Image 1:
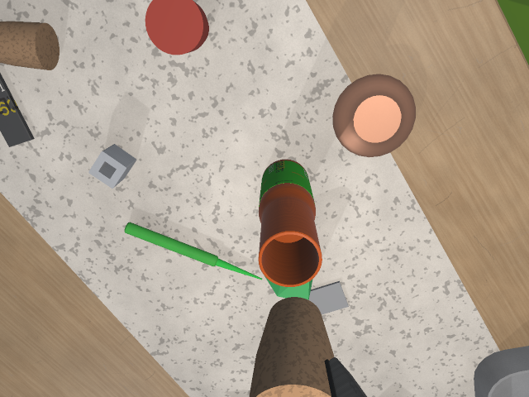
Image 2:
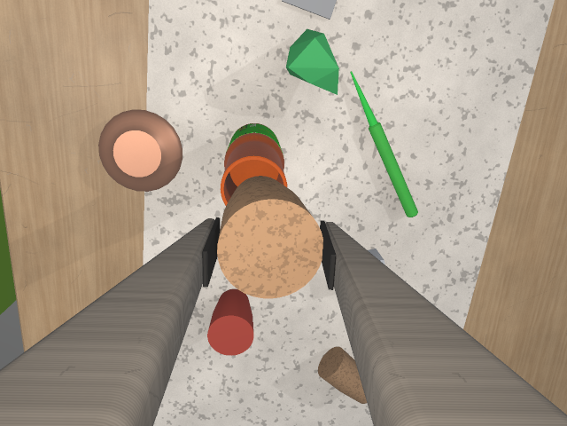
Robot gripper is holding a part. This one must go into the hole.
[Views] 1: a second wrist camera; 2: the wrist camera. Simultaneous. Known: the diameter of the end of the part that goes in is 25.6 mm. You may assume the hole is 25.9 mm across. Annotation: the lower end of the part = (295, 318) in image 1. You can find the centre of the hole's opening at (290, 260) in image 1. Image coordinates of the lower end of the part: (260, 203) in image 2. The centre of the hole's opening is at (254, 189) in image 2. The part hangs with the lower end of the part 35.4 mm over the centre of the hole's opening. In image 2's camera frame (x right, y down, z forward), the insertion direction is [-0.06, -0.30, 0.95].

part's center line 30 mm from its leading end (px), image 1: (295, 384)
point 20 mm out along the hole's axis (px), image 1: (291, 285)
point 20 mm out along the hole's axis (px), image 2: (253, 202)
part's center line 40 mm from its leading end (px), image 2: (270, 247)
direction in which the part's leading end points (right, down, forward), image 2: [-0.12, -0.30, 0.95]
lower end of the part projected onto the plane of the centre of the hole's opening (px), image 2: (259, 180)
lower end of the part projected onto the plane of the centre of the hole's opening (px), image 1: (291, 269)
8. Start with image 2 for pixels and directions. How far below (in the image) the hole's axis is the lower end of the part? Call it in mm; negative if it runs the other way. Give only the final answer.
-4
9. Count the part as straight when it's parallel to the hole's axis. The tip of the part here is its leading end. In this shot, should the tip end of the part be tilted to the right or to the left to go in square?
It should be tilted to the right.
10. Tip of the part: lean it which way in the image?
Right
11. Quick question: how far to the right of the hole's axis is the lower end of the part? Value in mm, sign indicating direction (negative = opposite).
2
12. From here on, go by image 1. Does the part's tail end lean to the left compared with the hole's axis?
yes
